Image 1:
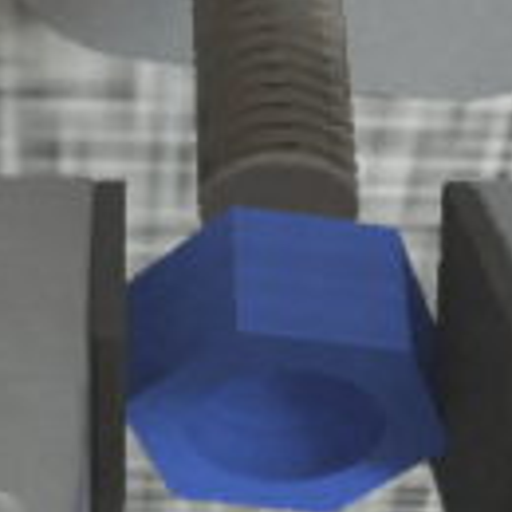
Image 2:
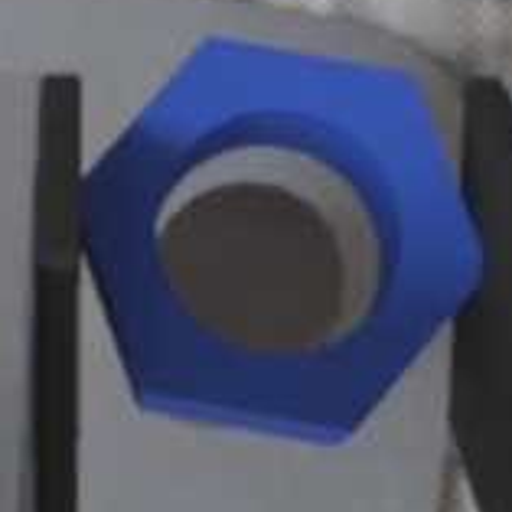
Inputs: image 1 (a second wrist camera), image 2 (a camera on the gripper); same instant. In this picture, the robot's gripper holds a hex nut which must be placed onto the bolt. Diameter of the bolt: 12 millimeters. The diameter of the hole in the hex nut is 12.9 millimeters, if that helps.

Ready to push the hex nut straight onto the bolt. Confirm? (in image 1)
Yes. It's lined up and straight, so push it straight on.
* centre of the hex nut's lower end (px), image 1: (279, 302)
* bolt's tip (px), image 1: (279, 213)
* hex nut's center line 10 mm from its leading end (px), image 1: (286, 425)
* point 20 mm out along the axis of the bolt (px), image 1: (293, 452)
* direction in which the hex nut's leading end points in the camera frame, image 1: [0.00, -0.72, 0.69]
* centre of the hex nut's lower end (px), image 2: (264, 258)
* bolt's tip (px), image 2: (247, 276)
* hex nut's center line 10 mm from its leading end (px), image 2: (279, 230)
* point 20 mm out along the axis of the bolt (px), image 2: (275, 221)
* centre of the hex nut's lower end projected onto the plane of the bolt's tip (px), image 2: (254, 279)
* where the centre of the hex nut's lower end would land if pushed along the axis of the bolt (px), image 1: (274, 212)
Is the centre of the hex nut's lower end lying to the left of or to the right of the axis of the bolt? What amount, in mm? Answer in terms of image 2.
right, 0.4 mm
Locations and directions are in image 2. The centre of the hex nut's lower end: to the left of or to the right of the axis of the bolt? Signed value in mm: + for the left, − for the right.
-0.4
